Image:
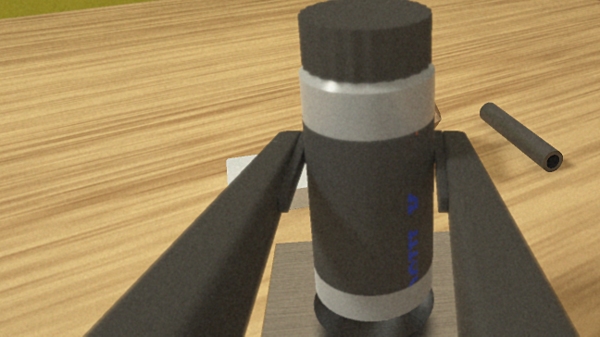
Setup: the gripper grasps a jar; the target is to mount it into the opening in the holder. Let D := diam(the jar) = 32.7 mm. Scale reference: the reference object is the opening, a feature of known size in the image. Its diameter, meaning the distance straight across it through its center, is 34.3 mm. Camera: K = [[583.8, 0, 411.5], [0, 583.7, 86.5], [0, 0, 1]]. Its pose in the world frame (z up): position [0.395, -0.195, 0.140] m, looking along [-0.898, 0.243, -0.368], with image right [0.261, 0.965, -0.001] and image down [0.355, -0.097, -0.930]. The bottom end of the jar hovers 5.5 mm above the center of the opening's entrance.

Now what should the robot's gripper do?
It's lined up and straight, so push it straight in.
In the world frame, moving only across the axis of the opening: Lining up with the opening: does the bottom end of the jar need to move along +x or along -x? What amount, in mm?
-x, 0.5 mm
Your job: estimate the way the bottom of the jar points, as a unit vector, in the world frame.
[0.00, 0.00, -1.00]
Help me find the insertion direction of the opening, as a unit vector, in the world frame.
[0.00, 0.00, -1.00]
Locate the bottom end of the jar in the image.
(374, 283)
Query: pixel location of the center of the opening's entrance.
(374, 298)
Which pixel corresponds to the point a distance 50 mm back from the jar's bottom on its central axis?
(369, 122)
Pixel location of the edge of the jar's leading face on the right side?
(425, 280)
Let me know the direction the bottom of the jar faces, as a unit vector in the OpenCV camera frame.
[0.00, 0.93, 0.37]
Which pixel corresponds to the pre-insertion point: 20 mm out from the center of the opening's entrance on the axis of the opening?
(372, 239)
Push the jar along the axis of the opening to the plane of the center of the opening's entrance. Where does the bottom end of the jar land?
(375, 299)
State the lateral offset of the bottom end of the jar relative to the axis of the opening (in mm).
0.5 mm
